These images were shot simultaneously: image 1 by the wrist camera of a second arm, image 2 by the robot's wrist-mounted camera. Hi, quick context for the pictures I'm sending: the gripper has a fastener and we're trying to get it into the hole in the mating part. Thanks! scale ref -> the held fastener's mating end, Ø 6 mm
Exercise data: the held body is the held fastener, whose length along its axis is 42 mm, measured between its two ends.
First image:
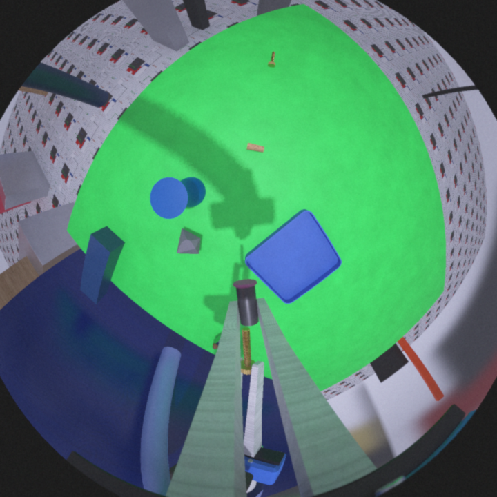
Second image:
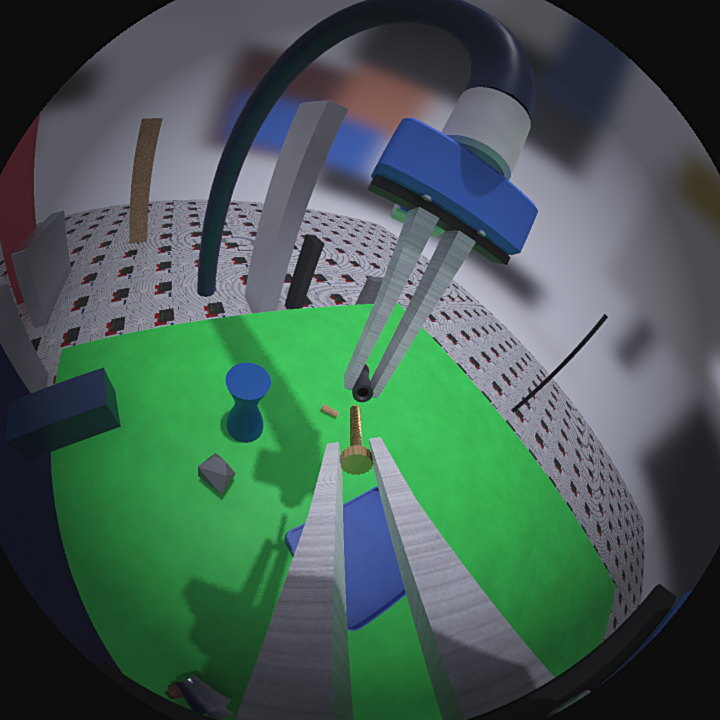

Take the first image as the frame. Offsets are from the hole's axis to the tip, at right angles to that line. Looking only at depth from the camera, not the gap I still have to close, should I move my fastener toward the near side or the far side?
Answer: Toward the near side.
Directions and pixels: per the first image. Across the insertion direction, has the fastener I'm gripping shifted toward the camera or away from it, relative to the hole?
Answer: It has shifted away from the camera.
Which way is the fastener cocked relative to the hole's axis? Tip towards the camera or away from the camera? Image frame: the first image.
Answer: Towards
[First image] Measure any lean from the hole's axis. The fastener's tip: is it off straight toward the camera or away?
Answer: Toward, by 1.8°.
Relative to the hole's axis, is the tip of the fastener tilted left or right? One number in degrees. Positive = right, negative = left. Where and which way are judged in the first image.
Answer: 3.8
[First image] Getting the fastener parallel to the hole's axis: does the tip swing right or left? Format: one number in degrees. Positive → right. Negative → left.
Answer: -3.8
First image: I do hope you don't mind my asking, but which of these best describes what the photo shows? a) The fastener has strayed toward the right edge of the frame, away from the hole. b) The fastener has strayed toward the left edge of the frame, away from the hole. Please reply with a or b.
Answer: b
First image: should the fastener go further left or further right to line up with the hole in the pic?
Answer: further right
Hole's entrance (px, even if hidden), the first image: (249, 321)
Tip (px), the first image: (245, 328)
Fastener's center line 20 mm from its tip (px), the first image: (247, 349)
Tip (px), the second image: (355, 408)
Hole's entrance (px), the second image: (362, 393)
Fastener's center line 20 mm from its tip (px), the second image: (355, 432)
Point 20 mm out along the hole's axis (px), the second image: (367, 414)
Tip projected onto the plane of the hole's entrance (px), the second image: (353, 400)
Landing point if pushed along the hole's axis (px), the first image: (244, 318)
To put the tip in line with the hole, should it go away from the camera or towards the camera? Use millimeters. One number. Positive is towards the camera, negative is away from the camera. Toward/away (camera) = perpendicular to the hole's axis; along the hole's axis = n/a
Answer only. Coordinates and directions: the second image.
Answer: 3.3
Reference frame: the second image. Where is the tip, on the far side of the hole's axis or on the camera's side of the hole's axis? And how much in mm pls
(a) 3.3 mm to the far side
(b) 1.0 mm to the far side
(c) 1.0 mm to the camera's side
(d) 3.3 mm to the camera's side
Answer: a
